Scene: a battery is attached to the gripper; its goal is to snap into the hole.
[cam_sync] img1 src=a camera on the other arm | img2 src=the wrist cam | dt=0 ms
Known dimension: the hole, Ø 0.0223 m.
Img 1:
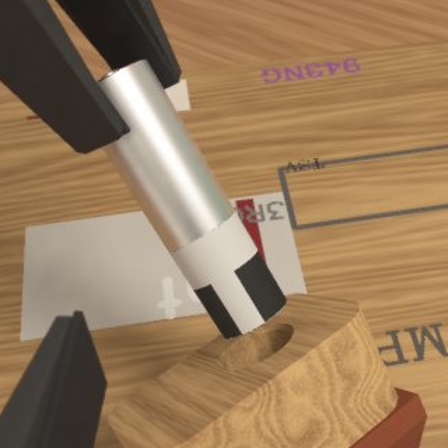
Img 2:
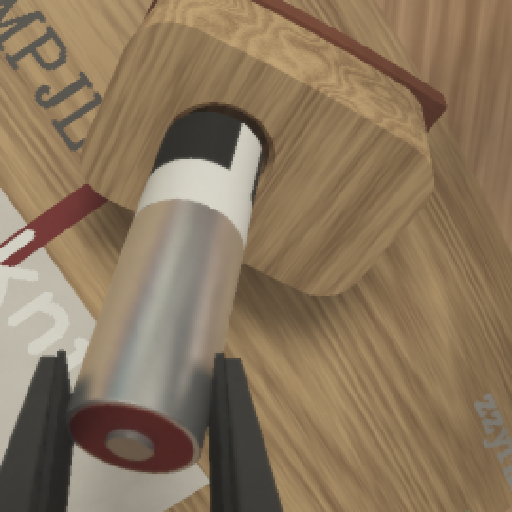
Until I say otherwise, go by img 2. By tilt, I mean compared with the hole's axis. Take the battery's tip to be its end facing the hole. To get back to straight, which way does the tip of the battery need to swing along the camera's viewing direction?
Away from the camera

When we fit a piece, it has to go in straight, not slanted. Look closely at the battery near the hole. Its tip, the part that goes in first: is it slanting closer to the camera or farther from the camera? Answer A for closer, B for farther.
A

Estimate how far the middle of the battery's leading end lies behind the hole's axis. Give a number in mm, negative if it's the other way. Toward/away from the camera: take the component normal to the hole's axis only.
-5.0

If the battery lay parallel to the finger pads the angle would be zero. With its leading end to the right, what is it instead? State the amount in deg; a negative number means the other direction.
+12
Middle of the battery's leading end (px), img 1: (255, 318)
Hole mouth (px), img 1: (255, 346)
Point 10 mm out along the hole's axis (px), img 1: (240, 317)
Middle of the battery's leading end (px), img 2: (212, 152)
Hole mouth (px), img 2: (218, 152)
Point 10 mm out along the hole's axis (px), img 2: (211, 175)
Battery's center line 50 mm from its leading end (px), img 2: (160, 336)
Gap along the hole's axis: 8.8 mm
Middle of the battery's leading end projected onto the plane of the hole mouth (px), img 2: (218, 132)
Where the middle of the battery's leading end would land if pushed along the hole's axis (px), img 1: (268, 344)

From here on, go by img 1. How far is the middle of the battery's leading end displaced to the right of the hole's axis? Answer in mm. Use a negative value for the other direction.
+3.7

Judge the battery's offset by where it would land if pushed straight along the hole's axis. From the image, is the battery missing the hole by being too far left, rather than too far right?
No
